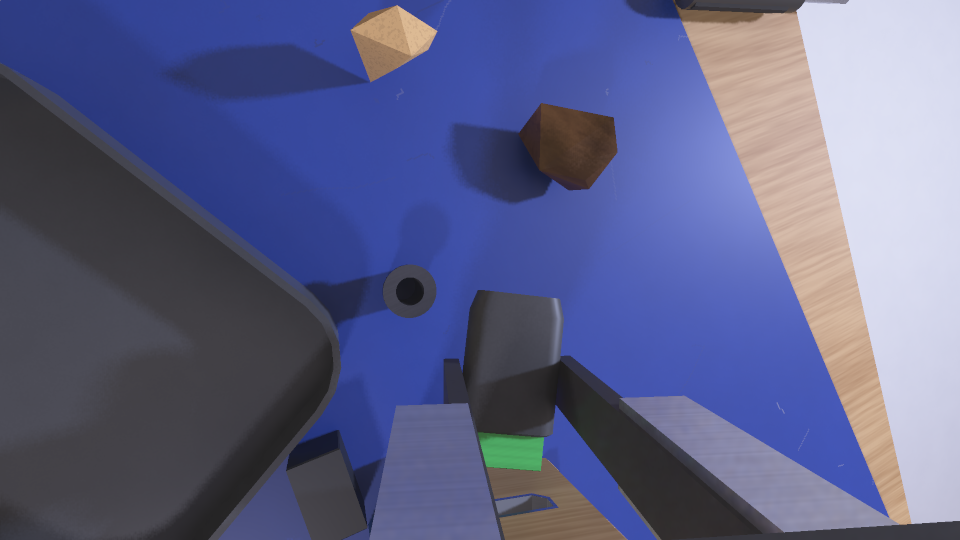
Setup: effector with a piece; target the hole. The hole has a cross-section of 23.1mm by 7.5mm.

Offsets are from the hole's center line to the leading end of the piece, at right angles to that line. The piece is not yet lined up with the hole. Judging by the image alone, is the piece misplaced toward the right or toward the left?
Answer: Toward the left

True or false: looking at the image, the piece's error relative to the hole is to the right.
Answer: False

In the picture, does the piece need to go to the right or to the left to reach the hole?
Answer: It needs to go to the right.

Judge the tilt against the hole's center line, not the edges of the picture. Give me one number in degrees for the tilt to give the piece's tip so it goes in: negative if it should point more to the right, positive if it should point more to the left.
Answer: -6.0°

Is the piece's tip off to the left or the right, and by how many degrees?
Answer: The left, 6.0°

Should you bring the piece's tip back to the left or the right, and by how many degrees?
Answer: The right, 6.0°

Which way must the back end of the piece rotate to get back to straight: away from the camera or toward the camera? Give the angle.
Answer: Toward the camera, 7.3°

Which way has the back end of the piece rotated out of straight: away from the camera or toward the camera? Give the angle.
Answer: Away from the camera, 7.3°

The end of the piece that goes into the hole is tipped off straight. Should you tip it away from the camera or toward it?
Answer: away

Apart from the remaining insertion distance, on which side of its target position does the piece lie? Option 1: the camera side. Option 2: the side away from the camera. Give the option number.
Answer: 2

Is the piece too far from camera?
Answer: Yes

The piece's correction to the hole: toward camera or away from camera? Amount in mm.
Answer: Toward camera, 7 mm.
